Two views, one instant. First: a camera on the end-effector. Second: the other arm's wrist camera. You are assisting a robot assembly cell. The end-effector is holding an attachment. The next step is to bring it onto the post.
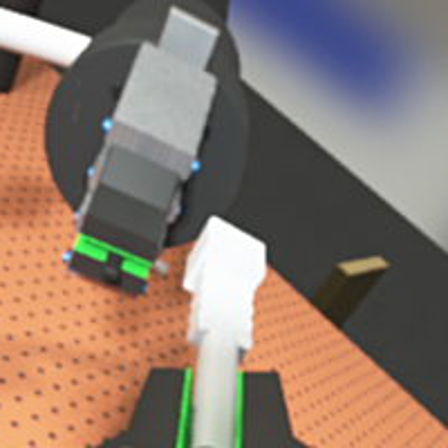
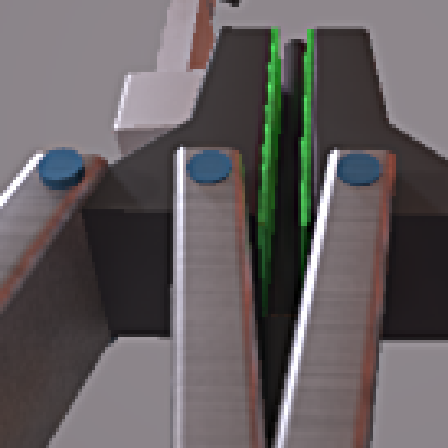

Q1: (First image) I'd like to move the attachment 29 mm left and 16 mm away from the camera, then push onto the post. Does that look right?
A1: No. Turn the attachment 5° counterclockwise, as seen from its back end. Then make that move, and push it straight on.
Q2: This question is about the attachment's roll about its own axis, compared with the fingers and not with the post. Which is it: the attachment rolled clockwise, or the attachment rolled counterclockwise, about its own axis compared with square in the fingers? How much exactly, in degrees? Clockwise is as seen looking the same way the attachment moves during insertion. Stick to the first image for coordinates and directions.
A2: 29° clockwise
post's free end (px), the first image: (109, 275)
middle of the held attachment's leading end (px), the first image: (225, 253)
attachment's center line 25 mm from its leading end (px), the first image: (222, 304)
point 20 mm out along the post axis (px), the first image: (96, 315)
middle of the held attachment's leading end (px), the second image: (166, 163)
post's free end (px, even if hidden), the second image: (297, 49)
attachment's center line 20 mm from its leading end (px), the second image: (181, 82)
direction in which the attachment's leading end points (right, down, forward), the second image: [-0.02, 0.68, -0.73]
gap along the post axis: 3 mm
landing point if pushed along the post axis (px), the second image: (164, 176)
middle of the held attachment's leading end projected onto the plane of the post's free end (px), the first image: (226, 247)
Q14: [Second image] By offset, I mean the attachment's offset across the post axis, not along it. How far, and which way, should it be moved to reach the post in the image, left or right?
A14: 17 mm right
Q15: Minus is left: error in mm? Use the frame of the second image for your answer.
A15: -17 mm
